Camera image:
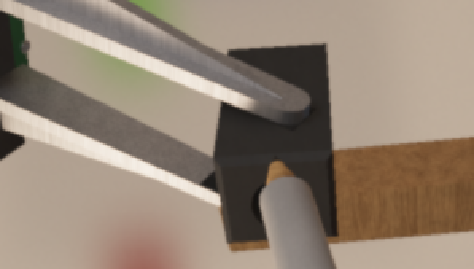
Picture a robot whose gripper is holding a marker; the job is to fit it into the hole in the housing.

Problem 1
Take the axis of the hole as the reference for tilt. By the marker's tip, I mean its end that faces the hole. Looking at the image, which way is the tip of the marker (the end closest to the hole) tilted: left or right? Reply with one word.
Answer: left

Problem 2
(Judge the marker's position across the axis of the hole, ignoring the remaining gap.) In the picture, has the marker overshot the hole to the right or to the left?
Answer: It has overshot to the left.

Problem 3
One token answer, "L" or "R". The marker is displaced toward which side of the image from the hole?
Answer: L

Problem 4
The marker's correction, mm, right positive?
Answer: 3 mm

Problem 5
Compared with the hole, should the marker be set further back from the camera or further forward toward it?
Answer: Further back

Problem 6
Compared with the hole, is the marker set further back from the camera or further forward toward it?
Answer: Further forward
